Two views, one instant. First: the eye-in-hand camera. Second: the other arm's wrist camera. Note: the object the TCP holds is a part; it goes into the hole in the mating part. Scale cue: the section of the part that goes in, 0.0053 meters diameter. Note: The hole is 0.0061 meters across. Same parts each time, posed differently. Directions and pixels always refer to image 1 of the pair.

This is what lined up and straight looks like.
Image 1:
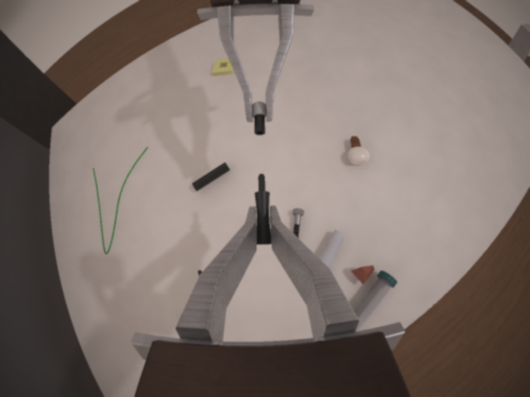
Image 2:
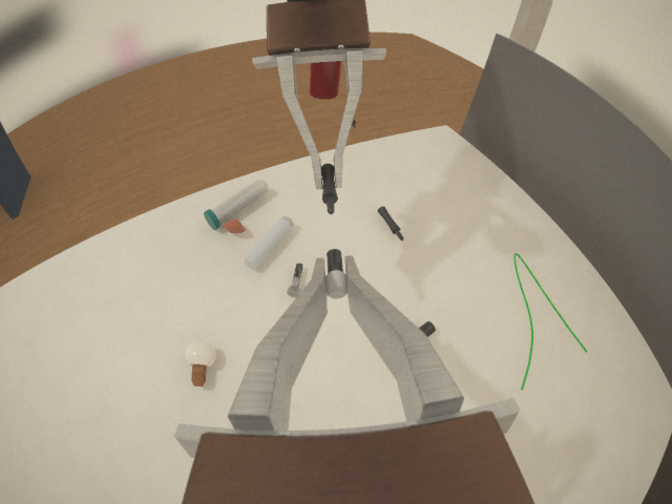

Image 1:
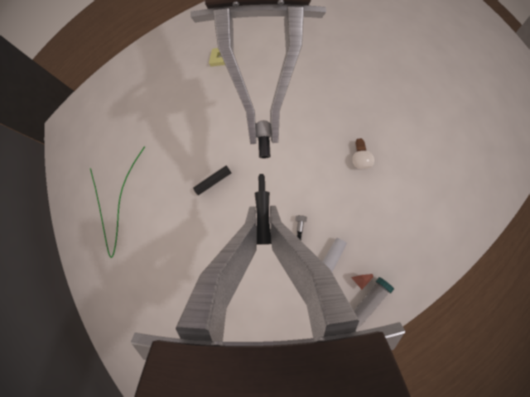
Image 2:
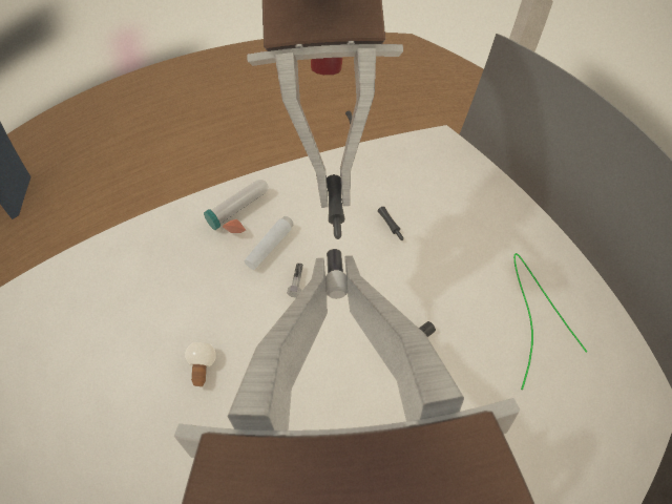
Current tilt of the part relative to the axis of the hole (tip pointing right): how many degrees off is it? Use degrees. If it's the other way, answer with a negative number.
0
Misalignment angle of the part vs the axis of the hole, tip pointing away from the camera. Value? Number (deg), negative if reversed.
7

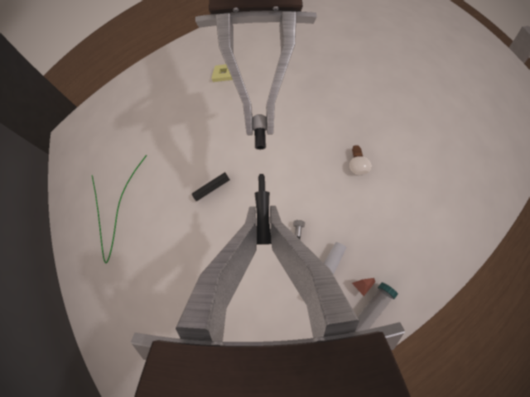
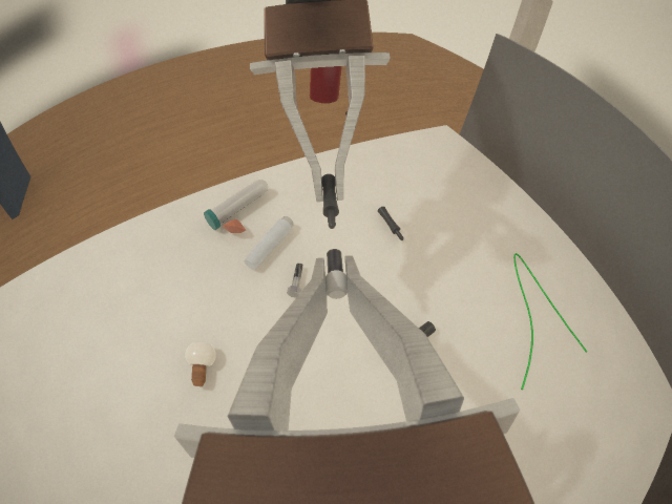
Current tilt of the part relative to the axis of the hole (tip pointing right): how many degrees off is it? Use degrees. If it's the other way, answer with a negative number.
0
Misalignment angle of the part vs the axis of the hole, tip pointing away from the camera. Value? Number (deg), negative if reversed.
0

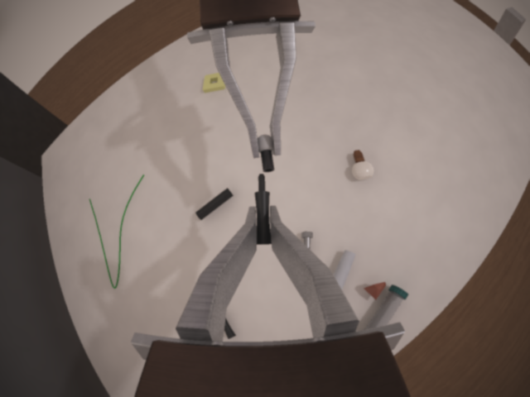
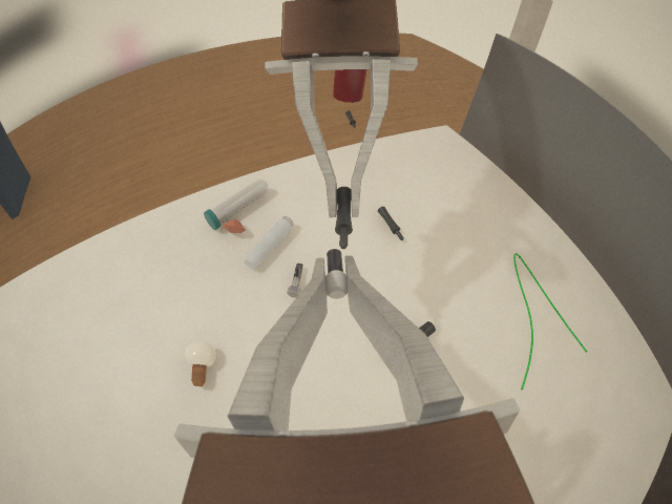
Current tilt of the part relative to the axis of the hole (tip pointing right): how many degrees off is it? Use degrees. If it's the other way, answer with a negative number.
5
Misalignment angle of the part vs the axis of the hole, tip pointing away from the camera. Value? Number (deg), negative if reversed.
1

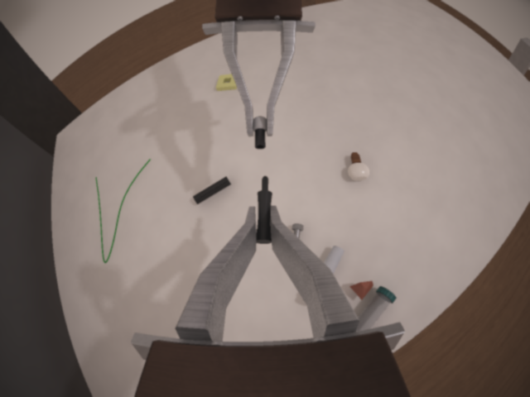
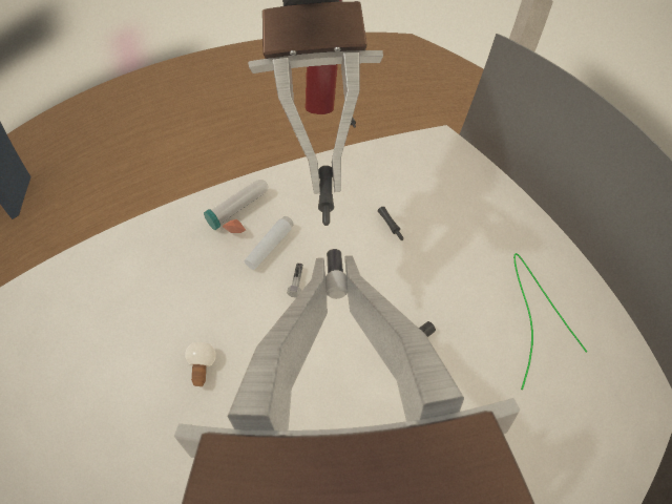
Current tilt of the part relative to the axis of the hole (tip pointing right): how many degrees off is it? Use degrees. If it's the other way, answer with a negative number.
2
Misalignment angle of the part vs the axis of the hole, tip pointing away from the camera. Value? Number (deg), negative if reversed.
8
